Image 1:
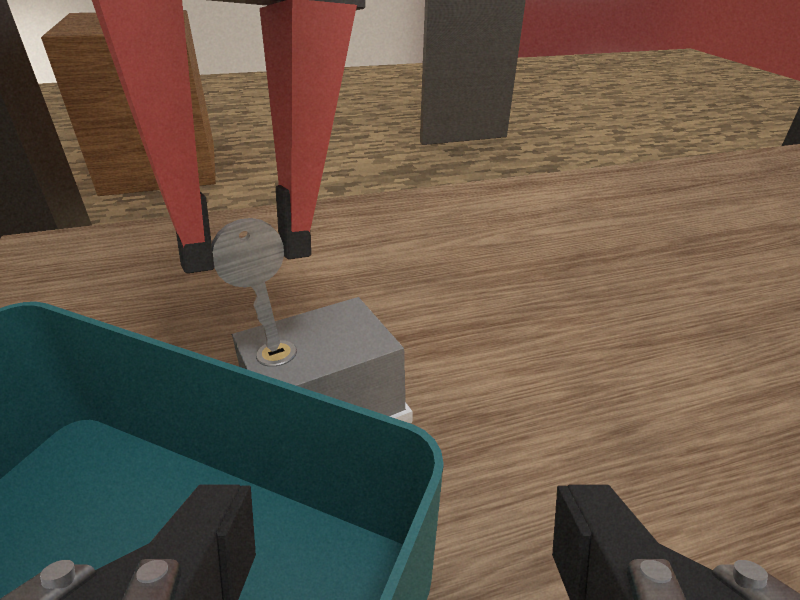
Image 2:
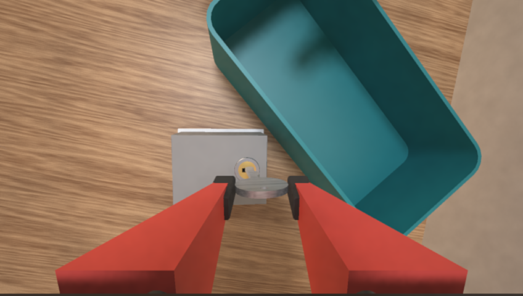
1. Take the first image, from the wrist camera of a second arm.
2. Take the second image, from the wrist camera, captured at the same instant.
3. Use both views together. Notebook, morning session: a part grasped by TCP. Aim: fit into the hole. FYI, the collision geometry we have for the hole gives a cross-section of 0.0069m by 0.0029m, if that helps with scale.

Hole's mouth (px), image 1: [276, 351]
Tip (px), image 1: [273, 349]
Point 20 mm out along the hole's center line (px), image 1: [269, 313]
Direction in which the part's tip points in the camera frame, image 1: [0.07, 0.83, 0.55]
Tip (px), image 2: [249, 168]
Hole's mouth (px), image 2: [247, 170]
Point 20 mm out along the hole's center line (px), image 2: [249, 176]
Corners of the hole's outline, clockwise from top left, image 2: [242, 168], [252, 168], [252, 172], [242, 172]
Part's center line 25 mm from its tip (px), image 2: [254, 176]
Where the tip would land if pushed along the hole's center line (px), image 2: [248, 167]
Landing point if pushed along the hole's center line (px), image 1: [274, 355]

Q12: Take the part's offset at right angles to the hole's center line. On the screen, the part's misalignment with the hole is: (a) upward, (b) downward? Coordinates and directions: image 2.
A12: (a) upward

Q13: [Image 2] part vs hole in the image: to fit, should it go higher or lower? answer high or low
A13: low

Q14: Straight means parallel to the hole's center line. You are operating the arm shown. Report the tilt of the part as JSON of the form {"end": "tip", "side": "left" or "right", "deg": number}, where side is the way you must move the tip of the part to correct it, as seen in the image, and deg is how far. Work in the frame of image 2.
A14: {"end": "tip", "side": "right", "deg": 3}
